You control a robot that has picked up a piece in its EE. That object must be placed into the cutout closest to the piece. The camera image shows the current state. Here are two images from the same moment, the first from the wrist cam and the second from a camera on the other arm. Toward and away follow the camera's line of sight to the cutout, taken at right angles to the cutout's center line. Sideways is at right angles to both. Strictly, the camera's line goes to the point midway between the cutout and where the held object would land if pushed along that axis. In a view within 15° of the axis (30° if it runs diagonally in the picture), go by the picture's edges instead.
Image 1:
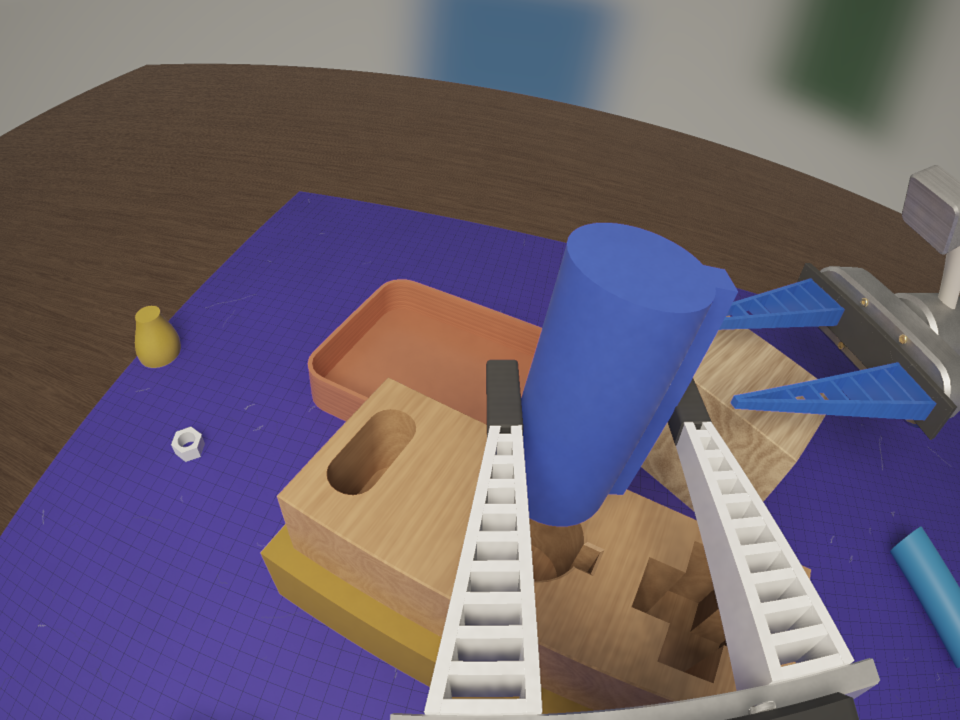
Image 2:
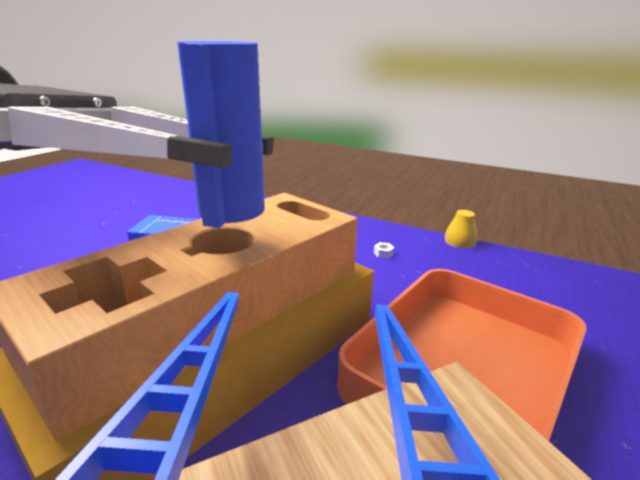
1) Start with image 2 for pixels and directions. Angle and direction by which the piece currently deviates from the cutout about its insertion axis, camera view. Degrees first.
27.1° counterclockwise
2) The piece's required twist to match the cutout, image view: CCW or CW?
CW
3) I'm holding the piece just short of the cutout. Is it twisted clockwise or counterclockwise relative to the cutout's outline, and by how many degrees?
Counterclockwise, 27.1 degrees.
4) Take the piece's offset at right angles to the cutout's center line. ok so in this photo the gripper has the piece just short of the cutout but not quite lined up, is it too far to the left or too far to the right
too far to the right
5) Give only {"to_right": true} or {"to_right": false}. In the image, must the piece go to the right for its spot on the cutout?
{"to_right": false}
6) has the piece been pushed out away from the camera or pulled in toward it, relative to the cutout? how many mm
pulled in toward the camera, 6.3 mm
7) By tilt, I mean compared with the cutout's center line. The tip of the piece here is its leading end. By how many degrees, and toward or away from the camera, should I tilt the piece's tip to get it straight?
1.9 degrees, toward the camera.
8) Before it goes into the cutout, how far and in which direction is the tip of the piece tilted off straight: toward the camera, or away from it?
1.9° away from the camera
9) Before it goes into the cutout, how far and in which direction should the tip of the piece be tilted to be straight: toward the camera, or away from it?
1.9° toward the camera
